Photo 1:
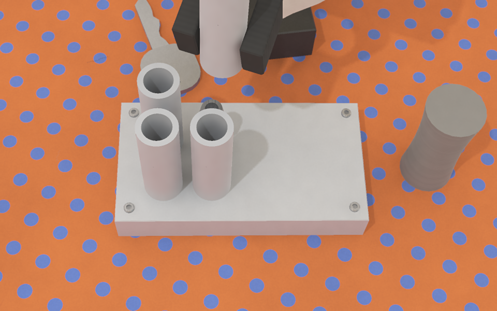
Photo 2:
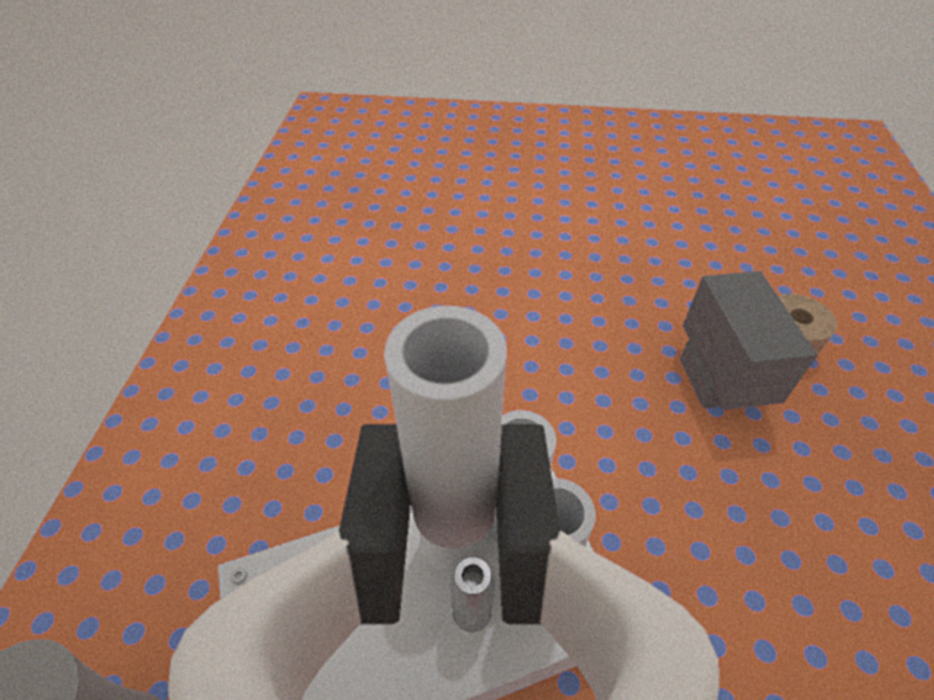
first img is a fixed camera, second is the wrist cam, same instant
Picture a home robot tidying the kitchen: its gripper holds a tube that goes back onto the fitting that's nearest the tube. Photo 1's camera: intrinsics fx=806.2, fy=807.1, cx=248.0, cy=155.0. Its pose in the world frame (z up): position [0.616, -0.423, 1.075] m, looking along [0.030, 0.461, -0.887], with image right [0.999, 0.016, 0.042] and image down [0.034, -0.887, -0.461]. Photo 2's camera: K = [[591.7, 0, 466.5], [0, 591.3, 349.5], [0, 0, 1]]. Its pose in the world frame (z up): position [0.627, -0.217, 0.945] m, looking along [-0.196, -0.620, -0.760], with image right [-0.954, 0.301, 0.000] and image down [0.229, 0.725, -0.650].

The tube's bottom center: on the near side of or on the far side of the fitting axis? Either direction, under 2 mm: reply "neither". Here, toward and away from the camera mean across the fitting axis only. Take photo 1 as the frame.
neither
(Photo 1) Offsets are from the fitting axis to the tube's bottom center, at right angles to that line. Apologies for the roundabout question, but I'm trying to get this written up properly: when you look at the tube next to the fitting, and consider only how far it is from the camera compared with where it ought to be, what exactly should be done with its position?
Move it farther from the camera
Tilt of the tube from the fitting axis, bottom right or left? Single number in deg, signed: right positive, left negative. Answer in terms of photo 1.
-1
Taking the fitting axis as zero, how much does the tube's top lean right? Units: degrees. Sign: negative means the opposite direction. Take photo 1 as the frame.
1
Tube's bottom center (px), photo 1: (222, 59)
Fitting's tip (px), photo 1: (211, 108)
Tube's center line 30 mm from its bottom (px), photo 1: (224, 5)
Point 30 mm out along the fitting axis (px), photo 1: (211, 64)
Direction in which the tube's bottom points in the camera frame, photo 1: [-0.05, 0.46, 0.88]
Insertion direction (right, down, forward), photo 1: [-0.04, 0.46, 0.89]
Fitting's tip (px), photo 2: (472, 575)
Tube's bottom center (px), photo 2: (454, 509)
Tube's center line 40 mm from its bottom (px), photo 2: (447, 379)
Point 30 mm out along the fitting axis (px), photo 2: (473, 519)
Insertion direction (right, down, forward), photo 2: [0.00, 0.65, 0.76]
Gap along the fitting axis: 34.8 mm
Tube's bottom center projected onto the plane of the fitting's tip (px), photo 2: (456, 575)
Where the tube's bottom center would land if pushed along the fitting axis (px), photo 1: (220, 111)
